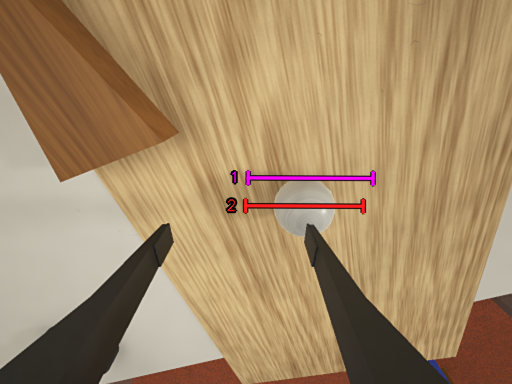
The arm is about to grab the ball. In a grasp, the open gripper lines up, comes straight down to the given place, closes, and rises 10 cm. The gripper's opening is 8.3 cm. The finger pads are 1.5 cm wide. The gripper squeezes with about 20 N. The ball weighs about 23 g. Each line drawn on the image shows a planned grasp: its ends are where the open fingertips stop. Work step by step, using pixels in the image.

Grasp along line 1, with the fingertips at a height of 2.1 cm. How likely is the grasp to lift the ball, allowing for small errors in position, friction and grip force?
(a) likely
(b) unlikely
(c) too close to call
Open fingertips: [248, 177] and [373, 178]
Way in: clear.
The fingers overlap it by 1.5 cm from their tips.
They only catch its edge, so the first finger pushes it aside.
Answer: b
